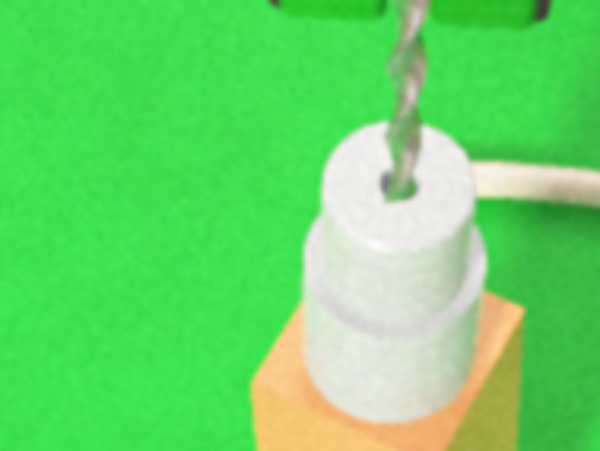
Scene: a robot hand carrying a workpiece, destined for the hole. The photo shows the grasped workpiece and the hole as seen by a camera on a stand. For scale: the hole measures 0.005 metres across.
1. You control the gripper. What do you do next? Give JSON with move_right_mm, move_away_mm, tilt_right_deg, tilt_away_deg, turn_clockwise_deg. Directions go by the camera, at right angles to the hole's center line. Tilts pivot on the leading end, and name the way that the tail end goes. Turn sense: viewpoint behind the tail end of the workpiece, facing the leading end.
{"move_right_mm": -0.1, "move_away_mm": 6.8, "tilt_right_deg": 0, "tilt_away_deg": -11, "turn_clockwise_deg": 0}
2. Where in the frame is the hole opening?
(399, 183)
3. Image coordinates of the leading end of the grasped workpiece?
(400, 194)
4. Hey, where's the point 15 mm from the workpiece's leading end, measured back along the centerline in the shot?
(404, 101)
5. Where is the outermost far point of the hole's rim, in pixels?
(400, 165)
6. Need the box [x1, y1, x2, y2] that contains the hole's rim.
[378, 165, 421, 201]
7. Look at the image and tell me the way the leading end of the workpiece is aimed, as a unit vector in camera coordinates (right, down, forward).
[-0.04, 0.76, 0.65]
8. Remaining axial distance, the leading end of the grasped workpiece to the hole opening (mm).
8.4 mm
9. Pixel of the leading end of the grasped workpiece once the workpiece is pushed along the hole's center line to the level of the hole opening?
(397, 233)
